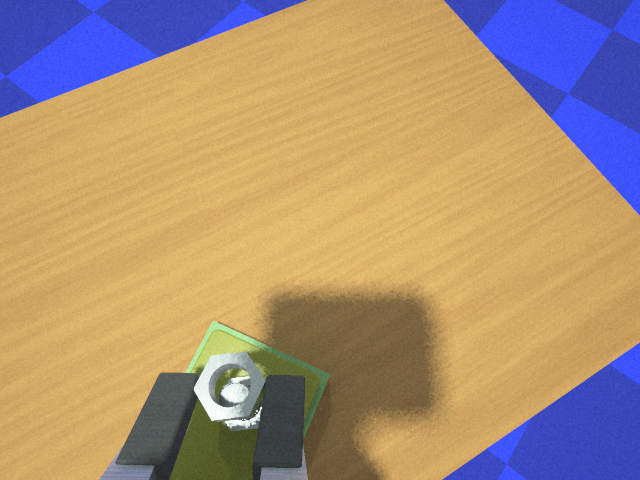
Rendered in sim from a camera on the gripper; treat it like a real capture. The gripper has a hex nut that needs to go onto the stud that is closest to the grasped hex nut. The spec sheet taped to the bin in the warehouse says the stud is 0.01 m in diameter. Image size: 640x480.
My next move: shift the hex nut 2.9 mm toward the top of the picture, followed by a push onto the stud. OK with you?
Not yet. That move goes the wrong way. Tilt the hex nut's back end 3° toward the bottom of the picture, pivoting on its leading end. Move the hex nut 2.9 mm toward the bottom of the picture. Then slide it straight on.
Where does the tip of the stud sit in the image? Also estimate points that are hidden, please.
(235, 400)
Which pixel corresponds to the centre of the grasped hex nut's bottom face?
(234, 388)
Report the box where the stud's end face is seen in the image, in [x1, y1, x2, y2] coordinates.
[218, 382, 252, 418]
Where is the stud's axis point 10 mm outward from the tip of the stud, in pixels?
(229, 398)
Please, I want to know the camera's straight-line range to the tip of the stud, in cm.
13.3 cm
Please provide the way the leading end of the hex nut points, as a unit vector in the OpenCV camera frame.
[-0.02, 0.42, 0.91]
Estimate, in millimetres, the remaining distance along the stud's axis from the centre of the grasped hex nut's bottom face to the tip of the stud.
Unclear from nearly end-on: roughly 0 to 7 mm. A look from the side would help.
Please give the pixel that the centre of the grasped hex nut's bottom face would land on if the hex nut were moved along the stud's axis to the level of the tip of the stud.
(236, 389)
